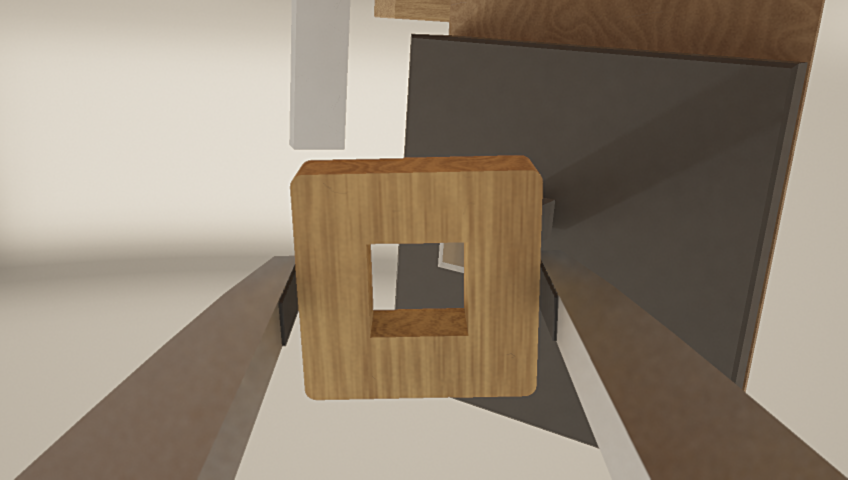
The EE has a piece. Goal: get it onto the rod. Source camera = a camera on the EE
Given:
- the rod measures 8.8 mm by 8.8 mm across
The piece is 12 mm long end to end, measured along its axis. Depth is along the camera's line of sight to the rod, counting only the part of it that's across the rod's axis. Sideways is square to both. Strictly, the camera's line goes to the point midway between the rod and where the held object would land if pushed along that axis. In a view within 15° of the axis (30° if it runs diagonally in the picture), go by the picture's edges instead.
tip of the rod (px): (455, 251)
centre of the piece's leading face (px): (417, 266)
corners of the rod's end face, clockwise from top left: (444, 235), (468, 241), (466, 267), (442, 262)
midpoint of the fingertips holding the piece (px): (418, 268)
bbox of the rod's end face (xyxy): [442, 235, 468, 267]
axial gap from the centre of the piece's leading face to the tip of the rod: 12 mm
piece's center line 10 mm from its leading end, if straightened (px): (386, 280)
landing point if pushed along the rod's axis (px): (451, 250)
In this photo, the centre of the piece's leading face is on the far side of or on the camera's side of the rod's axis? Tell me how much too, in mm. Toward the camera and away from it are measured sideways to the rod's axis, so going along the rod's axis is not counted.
1 mm to the far side
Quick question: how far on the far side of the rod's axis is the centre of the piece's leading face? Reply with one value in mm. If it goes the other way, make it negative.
1
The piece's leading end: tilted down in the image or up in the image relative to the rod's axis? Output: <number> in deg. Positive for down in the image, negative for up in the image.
-18
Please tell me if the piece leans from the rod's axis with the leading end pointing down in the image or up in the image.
up
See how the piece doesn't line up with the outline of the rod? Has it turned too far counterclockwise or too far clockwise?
counterclockwise
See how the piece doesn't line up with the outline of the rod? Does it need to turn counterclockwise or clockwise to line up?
clockwise
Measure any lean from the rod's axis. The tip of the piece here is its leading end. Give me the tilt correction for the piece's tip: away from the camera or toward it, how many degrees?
Toward the camera, 26°
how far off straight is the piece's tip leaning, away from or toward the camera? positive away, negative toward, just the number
+26°
